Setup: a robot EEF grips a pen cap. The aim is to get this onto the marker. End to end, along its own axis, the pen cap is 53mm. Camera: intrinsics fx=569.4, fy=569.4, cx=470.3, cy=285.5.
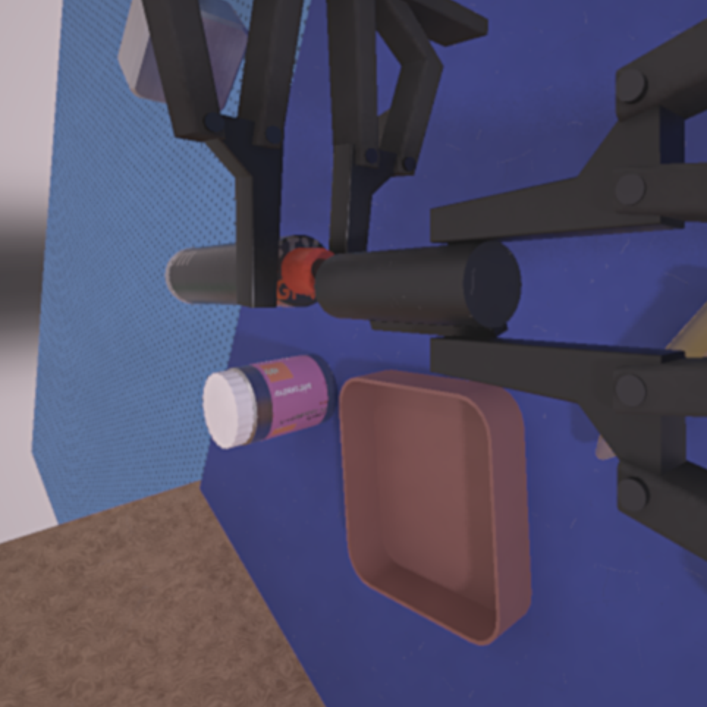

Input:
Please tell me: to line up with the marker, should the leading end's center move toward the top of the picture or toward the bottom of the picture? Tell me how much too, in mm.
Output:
5 mm up
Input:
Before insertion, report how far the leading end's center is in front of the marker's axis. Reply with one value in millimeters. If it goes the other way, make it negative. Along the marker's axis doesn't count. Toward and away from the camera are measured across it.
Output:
2
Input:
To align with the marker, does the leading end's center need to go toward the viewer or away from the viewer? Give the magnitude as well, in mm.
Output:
2 mm away
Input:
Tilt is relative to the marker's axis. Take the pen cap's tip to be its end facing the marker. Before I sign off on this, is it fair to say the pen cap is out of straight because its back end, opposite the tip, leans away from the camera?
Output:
No
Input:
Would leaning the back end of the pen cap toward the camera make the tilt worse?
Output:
Yes
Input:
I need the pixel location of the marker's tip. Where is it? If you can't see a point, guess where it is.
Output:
(334, 269)
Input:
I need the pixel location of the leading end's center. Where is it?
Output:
(342, 286)
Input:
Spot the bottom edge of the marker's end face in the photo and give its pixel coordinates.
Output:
(335, 276)
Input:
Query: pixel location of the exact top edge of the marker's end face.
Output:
(334, 261)
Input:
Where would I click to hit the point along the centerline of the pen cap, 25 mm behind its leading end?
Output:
(403, 285)
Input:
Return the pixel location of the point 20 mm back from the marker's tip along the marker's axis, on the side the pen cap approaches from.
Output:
(381, 267)
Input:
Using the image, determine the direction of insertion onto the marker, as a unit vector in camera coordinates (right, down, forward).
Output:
[-0.73, 0.01, 0.68]
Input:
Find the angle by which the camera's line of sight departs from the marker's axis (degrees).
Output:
33.9
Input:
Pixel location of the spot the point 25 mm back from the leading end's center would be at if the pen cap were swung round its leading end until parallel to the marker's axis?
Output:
(406, 285)
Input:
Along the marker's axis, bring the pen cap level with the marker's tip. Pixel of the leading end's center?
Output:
(328, 286)
